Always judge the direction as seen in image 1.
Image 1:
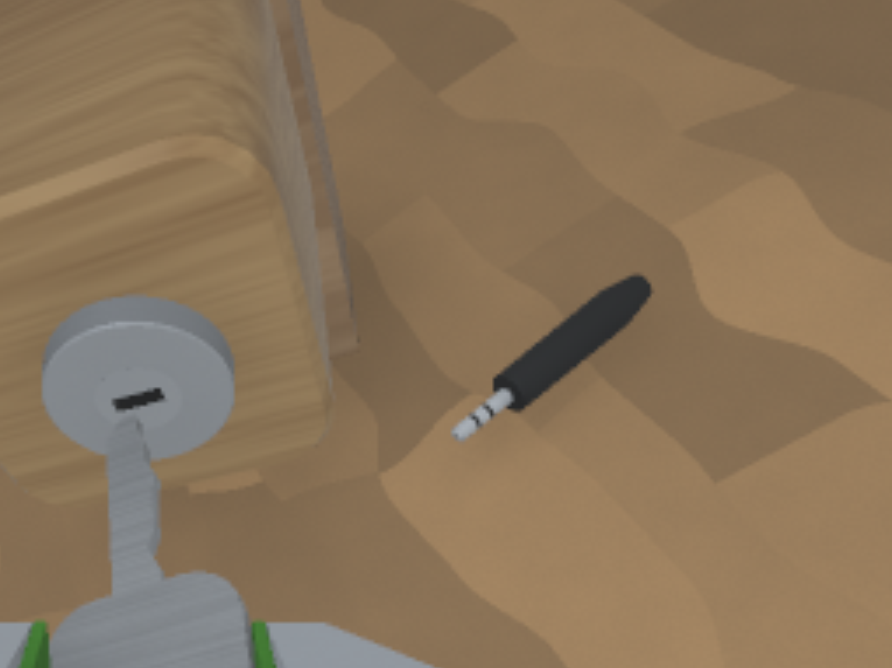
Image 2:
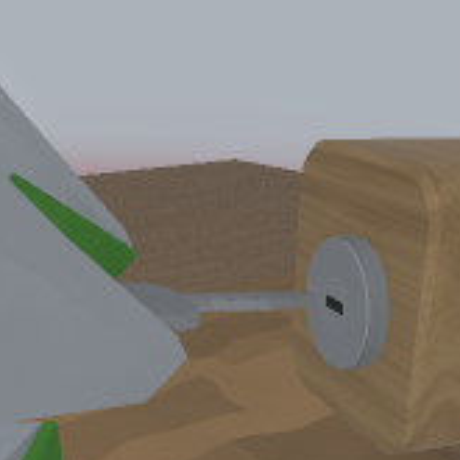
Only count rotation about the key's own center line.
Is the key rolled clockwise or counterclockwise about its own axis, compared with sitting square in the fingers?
Counterclockwise

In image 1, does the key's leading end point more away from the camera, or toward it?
Away
